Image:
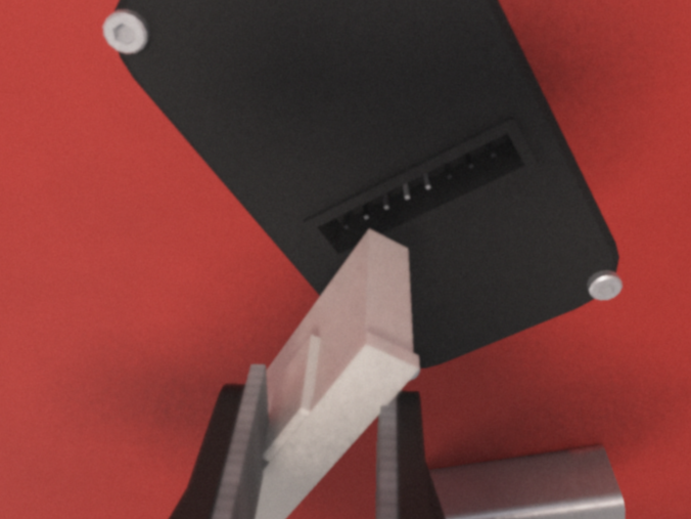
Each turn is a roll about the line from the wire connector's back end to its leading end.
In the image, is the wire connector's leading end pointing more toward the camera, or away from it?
away

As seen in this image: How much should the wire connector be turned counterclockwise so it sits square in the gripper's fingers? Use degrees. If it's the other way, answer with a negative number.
+28.9
